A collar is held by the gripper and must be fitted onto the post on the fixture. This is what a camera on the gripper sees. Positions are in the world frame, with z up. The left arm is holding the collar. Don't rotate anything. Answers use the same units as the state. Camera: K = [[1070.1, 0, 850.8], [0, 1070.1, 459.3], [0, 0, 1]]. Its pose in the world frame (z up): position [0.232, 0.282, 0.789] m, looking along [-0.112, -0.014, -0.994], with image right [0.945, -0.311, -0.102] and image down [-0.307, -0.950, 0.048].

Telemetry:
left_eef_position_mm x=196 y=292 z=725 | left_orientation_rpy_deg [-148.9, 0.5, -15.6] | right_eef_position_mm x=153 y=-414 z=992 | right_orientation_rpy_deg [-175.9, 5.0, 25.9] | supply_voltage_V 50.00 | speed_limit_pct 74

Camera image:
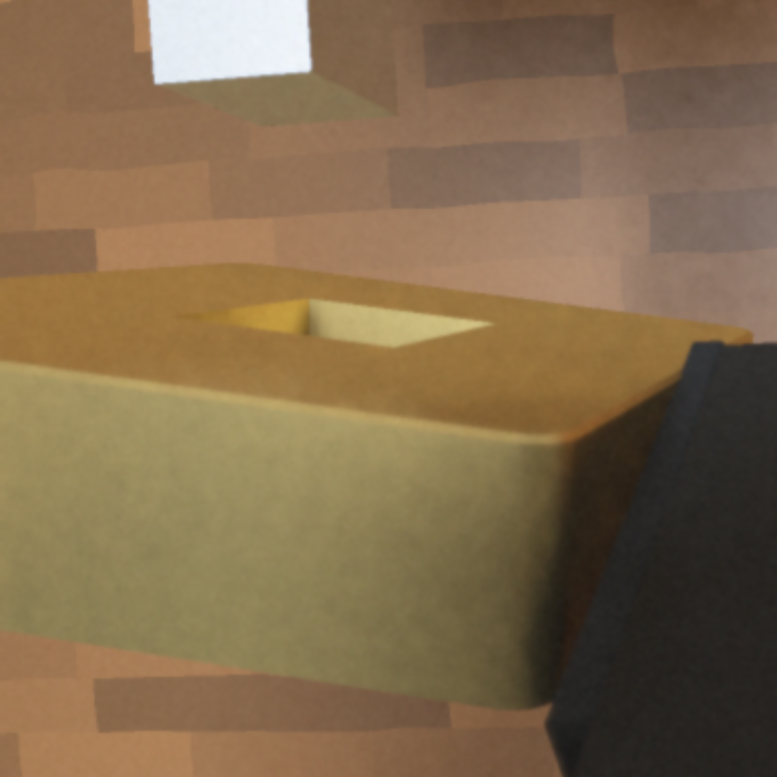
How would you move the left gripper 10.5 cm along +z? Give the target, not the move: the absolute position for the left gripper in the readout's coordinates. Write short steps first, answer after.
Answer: Now at x=196 y=292 z=725
Move by x=0 y=0 z=105
x: 196 + 0 = 196
y: 292 + 0 = 292
z: 725 + 105 = 830
Answer: x=196 y=292 z=830
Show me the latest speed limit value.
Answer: 74%
